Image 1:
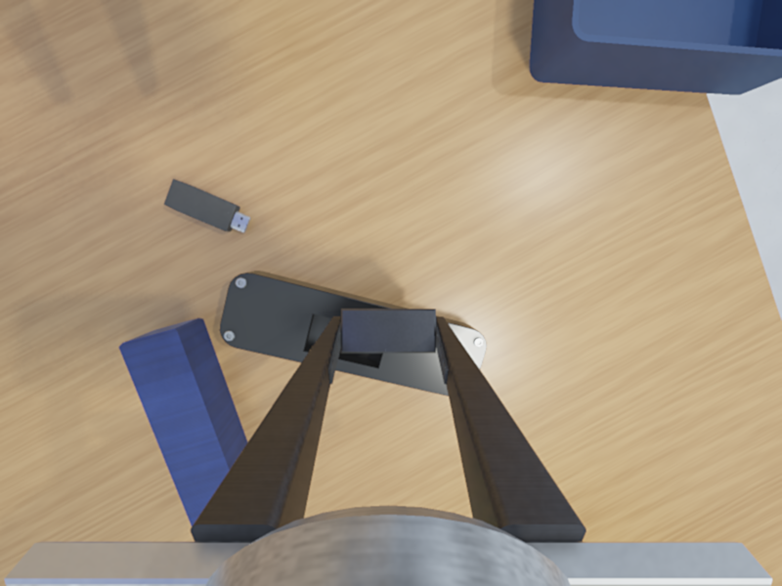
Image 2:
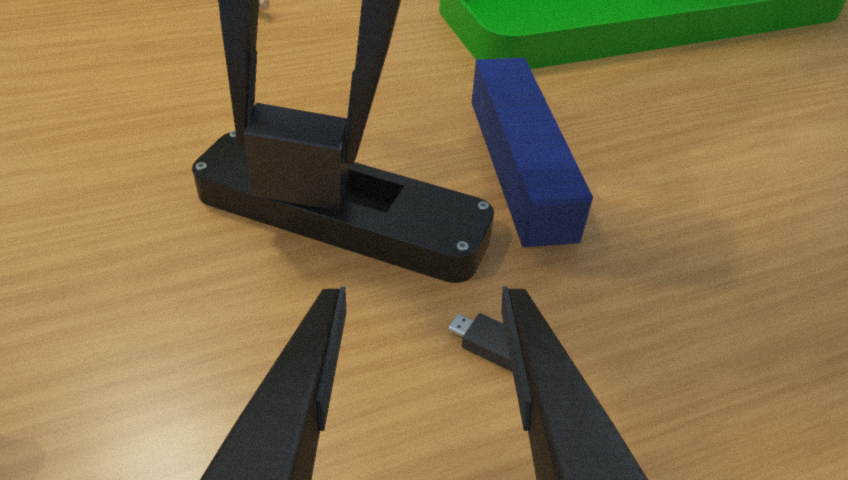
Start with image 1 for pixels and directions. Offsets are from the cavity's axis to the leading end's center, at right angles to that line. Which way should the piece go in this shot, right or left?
It should go left.

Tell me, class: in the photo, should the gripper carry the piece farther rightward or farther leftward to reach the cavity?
It should carry it farther leftward.

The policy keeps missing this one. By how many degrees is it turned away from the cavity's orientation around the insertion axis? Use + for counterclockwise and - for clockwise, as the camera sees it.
15°

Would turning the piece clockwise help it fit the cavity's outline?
Yes.

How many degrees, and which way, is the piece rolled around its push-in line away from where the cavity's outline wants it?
15° counterclockwise.

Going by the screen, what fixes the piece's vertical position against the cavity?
Bring it lower

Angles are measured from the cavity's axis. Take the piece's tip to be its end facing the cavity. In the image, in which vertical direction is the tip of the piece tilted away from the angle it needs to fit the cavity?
Down

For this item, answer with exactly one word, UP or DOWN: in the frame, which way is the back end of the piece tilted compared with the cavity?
UP

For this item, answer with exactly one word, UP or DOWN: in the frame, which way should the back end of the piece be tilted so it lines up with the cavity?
DOWN

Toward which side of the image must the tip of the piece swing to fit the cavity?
Left

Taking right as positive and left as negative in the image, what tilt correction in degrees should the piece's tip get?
-5°

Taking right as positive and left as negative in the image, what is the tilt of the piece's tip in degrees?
5°
